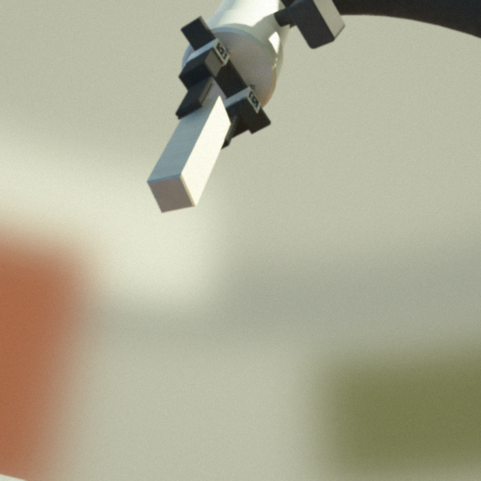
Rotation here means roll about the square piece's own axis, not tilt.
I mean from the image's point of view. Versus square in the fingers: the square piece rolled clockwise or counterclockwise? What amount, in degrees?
14° clockwise
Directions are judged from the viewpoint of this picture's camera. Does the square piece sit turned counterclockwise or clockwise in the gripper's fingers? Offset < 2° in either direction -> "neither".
clockwise
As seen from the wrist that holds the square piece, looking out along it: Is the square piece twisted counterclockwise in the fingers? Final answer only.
yes
